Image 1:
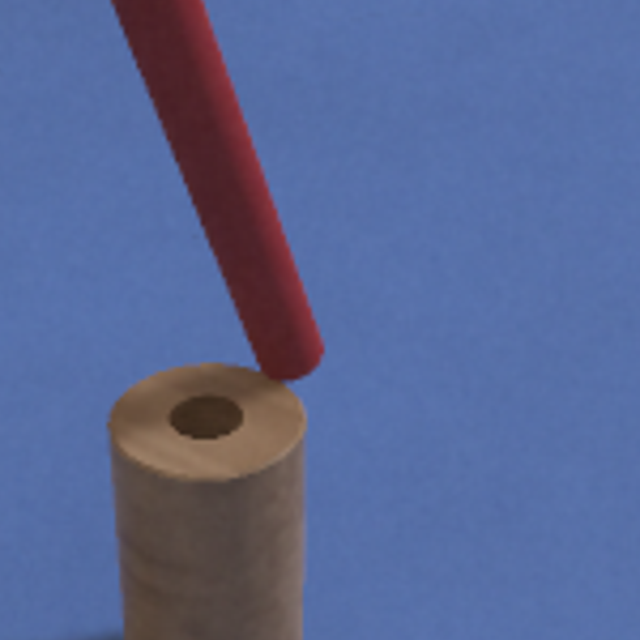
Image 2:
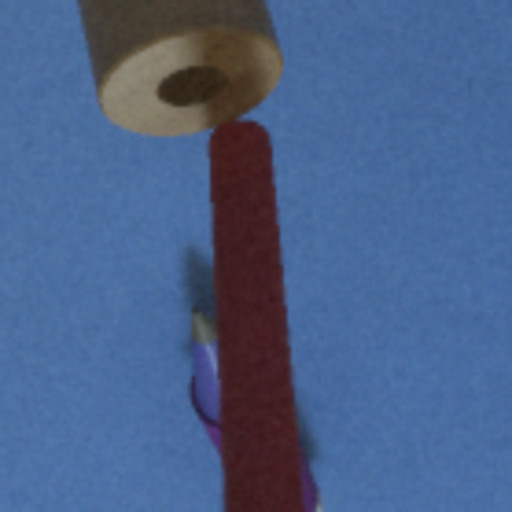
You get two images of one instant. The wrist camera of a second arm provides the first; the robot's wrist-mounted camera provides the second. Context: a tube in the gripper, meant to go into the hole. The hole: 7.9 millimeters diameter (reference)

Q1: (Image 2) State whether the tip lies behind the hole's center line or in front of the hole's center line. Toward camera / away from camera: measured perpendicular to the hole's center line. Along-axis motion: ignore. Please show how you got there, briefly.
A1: Image 2: tip at (239, 143), hole at (192, 86)
Image 1: tip at (290, 354), hole at (206, 417)
Let g be the gap along the axis, d the offset away from image 2's camera, and s the offset to the right in image 2
s ≈ 3.6 mm
In image 2 it looks 7.7 mm out along the axis: 0.85 g + 0.53 d - 0.01 s = 7.7
In image 1 it looks 9.2 mm across the axis (right is positive): 0.89 d - 0.45 s = 9.2
Solving: g = 1.5 mm, d = 12.2 mm
Answer: Behind
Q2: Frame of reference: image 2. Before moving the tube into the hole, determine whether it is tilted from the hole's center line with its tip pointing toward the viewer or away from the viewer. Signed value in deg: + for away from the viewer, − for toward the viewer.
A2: 21
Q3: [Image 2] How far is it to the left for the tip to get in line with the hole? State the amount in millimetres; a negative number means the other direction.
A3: 3.6
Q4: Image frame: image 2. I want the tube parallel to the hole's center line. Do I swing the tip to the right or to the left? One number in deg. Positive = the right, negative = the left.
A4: -7
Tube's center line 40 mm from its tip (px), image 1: (184, 72)
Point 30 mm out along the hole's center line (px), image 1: (197, 151)
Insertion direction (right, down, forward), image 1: [0.07, 0.73, 0.68]
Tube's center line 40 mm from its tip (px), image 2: (258, 416)
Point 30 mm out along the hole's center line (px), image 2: (253, 336)
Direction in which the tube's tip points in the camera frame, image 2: [-0.01, -0.61, 0.79]
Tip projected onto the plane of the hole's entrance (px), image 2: (237, 132)
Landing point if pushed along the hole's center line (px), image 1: (290, 366)
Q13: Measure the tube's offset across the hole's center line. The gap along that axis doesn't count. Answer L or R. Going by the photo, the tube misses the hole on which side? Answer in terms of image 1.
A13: R
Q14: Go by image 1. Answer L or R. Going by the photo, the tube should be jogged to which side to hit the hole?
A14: L
